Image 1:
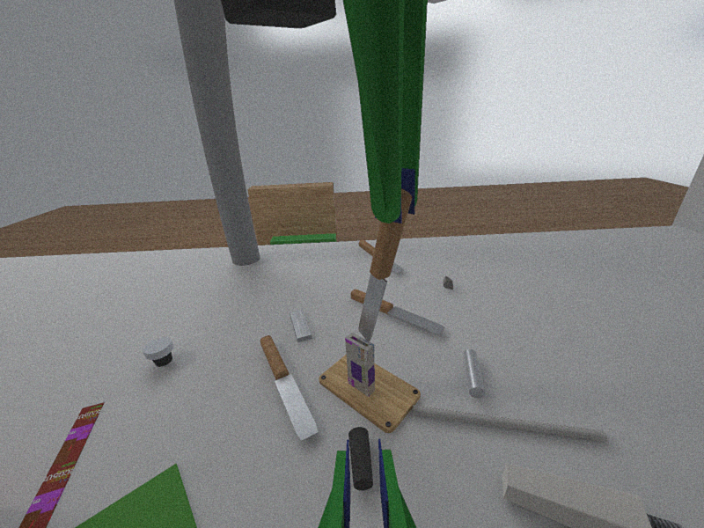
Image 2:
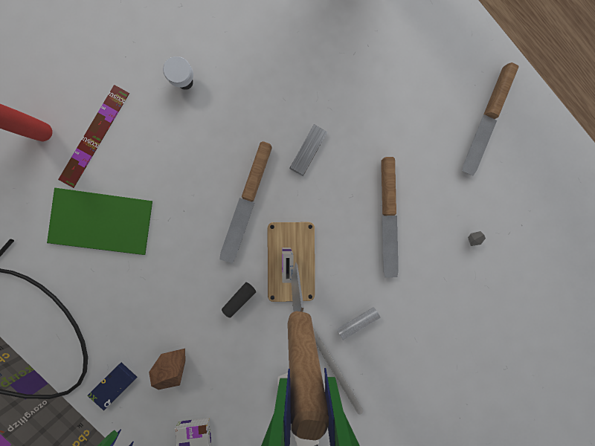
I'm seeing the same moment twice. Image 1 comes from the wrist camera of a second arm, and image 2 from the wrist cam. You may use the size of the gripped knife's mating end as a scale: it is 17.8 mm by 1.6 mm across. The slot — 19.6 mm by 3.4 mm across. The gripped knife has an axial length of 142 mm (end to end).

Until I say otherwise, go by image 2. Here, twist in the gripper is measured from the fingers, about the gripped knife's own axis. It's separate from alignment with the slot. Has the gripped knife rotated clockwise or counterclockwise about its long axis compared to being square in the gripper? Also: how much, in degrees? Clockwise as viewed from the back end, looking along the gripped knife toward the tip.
16° clockwise

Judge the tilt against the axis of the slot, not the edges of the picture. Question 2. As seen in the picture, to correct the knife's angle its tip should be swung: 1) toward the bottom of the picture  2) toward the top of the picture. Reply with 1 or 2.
1

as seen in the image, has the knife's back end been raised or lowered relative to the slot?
it's been lowered.

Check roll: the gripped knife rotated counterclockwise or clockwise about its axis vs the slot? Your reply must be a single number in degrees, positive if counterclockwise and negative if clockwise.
-13

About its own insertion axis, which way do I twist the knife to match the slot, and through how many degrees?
Counterclockwise, through 13 degrees.

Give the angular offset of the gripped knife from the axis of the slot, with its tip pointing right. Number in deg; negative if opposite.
0

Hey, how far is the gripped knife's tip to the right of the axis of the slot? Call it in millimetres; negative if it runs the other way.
5.6

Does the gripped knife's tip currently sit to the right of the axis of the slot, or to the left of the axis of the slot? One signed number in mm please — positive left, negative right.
-5.6

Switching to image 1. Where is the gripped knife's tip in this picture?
[363, 336]

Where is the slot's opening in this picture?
[359, 341]

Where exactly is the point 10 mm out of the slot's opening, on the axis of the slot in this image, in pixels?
[358, 332]

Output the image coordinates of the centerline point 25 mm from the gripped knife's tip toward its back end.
[368, 317]

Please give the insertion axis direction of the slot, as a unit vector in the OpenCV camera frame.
[0.05, 0.89, 0.45]

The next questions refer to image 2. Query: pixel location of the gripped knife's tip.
[293, 269]

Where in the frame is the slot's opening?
[287, 268]

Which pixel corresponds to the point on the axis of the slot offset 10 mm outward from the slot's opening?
[288, 270]

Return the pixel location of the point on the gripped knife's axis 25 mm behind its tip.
[295, 282]

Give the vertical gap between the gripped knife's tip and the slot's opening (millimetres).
2.0

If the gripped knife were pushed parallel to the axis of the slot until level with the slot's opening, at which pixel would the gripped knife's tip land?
[293, 269]

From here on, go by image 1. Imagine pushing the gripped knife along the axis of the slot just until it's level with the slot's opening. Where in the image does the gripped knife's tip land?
[363, 338]

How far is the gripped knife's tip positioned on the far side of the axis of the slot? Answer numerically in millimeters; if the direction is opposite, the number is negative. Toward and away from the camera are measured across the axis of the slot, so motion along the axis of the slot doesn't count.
3.7

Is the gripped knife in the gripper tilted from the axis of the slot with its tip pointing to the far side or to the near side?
Far side

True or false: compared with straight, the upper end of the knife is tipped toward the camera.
True
